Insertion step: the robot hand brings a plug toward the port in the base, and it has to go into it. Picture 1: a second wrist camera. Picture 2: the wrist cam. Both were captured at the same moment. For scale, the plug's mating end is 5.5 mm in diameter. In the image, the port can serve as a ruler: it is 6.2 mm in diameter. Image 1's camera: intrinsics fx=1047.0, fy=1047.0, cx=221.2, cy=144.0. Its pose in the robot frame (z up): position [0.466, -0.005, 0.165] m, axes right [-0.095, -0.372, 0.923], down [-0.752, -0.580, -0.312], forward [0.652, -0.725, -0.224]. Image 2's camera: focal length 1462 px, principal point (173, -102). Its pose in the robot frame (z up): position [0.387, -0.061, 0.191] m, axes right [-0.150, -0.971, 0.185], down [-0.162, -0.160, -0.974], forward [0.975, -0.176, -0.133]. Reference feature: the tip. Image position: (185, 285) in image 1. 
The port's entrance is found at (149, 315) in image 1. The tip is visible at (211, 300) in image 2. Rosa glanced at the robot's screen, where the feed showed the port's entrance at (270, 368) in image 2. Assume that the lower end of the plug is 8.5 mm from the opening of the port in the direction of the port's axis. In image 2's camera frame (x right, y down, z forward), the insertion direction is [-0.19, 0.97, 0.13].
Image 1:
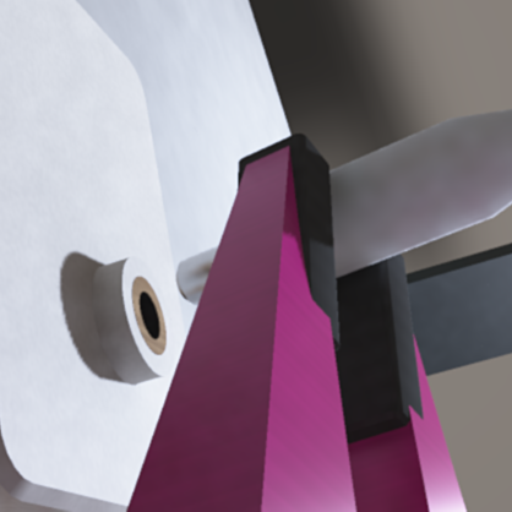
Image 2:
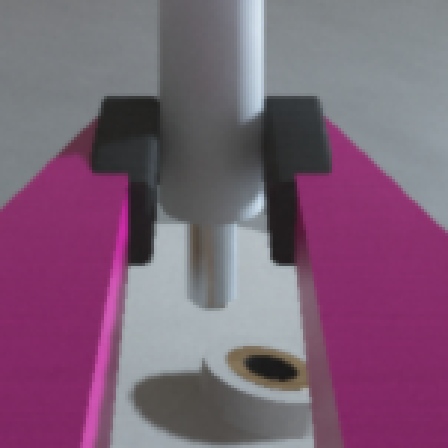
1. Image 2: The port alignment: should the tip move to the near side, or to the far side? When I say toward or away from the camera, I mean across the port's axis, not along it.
Far side

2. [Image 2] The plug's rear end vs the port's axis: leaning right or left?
Left

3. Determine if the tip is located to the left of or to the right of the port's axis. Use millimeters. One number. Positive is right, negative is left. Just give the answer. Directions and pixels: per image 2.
-8

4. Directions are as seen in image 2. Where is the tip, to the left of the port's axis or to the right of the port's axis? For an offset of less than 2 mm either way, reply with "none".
Left
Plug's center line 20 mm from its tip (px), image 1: (340, 221)
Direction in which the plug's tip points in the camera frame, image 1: [-0.83, 0.39, 0.39]
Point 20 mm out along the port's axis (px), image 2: (306, 196)
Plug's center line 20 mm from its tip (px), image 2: (211, 122)
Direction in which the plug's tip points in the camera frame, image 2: [0.01, 0.98, 0.21]
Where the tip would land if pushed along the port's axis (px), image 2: (196, 375)
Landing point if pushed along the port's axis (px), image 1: (117, 306)

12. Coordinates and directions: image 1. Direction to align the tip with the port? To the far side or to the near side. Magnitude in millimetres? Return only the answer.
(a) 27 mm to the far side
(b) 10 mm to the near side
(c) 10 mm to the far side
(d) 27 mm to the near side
c
